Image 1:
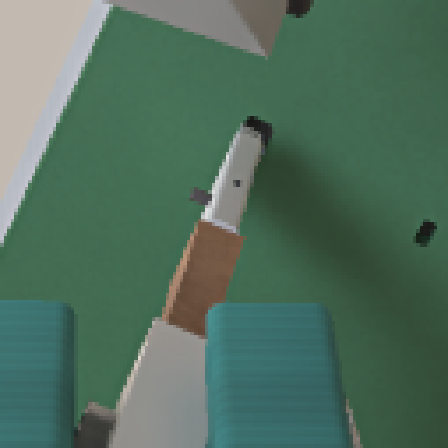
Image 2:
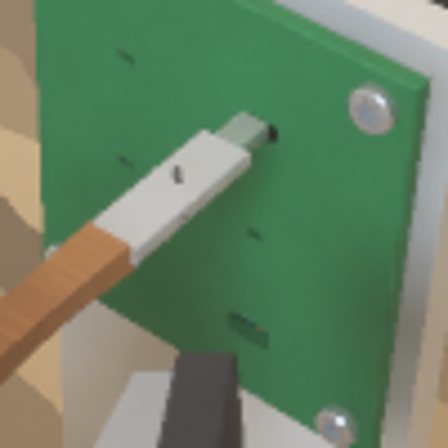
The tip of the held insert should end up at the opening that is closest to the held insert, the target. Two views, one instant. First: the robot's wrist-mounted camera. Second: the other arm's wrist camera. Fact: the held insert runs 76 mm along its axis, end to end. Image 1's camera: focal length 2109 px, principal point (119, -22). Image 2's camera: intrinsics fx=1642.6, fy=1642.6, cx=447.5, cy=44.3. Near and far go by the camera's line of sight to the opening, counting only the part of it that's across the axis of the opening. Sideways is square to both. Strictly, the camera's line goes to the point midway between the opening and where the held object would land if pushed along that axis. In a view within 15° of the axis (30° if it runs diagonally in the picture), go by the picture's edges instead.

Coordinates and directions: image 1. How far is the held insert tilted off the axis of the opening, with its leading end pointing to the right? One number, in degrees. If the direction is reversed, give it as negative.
-4
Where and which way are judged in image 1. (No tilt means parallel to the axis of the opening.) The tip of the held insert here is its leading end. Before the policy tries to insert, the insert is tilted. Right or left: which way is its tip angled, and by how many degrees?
Left, 4 degrees
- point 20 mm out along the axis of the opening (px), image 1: (211, 213)
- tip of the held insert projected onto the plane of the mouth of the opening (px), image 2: (256, 122)
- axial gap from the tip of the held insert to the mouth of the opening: 0 mm
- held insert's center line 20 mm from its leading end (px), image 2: (153, 209)
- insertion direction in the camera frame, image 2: [0.54, -0.44, 0.72]
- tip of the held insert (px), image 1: (242, 148)
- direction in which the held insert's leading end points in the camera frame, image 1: [0.16, -0.27, 0.95]
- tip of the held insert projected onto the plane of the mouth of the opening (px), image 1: (242, 147)
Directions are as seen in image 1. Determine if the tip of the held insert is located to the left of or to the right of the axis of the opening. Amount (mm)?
0 mm
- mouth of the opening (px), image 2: (260, 127)
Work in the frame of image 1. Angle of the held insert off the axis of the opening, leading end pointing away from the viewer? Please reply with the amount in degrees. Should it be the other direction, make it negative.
0
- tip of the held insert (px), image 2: (255, 123)
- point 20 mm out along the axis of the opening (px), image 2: (159, 205)
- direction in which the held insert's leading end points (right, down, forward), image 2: [0.55, -0.50, 0.67]
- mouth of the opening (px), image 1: (250, 144)
